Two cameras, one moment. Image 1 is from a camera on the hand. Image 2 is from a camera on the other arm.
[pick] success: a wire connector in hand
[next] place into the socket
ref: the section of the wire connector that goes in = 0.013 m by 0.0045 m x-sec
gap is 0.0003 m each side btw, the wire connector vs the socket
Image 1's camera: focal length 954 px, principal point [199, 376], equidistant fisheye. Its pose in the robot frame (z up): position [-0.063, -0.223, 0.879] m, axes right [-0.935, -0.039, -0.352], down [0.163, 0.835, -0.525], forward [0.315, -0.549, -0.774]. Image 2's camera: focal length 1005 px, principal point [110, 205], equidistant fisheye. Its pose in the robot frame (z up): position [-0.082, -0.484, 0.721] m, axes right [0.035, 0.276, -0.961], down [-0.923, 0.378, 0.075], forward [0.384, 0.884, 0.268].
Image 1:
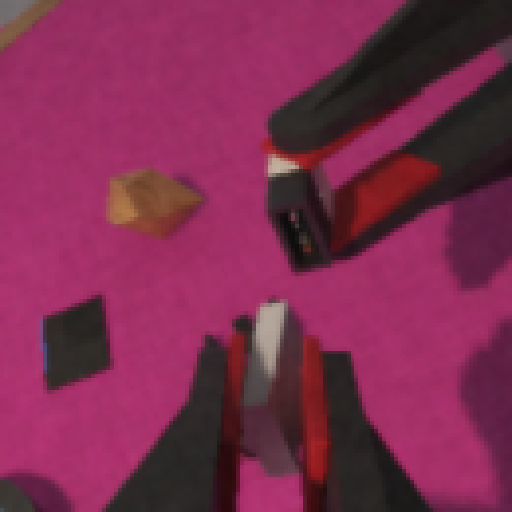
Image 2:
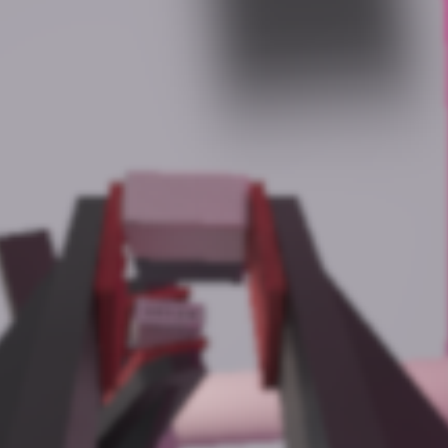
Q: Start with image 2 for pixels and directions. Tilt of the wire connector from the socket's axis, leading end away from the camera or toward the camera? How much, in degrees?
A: 4 degrees toward
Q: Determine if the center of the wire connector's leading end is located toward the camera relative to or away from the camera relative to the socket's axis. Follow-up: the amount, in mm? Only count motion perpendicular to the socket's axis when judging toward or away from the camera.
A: 0.9 mm away
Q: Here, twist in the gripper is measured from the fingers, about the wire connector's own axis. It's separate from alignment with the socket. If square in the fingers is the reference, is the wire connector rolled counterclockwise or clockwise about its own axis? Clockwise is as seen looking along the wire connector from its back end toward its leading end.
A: counterclockwise
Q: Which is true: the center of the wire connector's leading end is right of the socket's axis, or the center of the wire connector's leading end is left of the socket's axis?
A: left
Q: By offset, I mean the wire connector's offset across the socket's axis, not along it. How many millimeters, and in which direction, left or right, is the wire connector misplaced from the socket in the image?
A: 4.8 mm, left
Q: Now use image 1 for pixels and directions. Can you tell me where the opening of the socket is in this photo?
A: [300, 238]
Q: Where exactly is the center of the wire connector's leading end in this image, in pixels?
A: [286, 333]
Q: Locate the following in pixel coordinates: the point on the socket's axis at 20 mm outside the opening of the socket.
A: [297, 312]
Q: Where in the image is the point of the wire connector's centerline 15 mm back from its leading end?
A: [275, 399]
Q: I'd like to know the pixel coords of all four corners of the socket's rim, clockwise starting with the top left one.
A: [275, 213], [301, 207], [324, 261], [298, 267]
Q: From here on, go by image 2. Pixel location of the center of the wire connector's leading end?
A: [169, 312]
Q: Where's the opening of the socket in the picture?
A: [191, 258]
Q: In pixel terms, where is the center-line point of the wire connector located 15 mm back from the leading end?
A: [166, 330]
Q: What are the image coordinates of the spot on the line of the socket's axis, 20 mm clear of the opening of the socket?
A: [194, 297]
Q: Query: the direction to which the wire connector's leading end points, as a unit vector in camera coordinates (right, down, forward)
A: [-0.02, -0.33, -0.94]
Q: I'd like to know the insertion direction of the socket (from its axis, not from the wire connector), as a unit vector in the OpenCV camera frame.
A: [-0.11, -0.39, -0.92]
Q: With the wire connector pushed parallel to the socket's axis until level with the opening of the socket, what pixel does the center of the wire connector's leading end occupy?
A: [159, 258]
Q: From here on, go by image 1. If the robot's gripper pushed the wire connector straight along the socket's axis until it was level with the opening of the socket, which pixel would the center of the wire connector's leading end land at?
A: [291, 218]
